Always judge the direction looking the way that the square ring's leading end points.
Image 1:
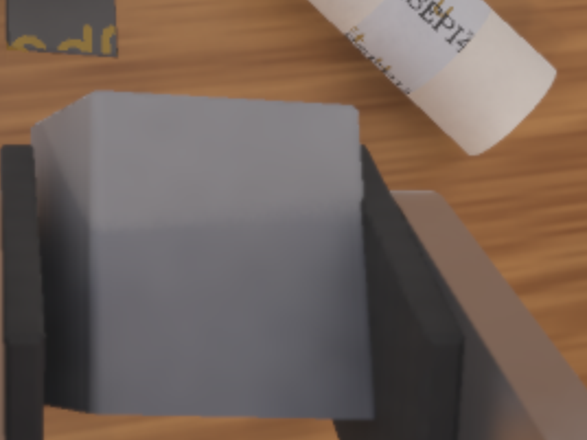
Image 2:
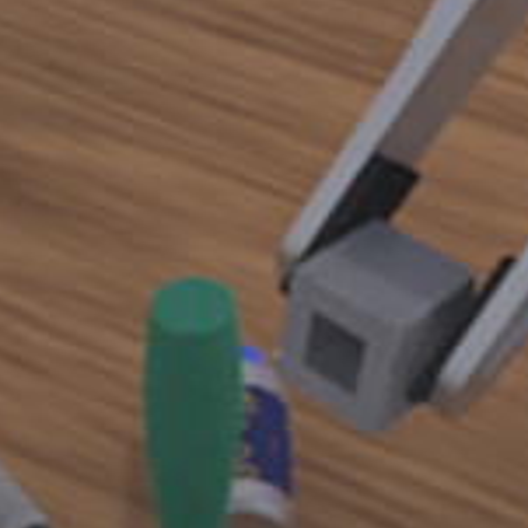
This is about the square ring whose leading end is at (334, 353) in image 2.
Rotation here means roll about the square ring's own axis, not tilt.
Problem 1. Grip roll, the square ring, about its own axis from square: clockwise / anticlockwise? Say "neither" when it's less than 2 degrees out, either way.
clockwise
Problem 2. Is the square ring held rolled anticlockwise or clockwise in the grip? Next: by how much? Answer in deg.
clockwise, 11.6 degrees
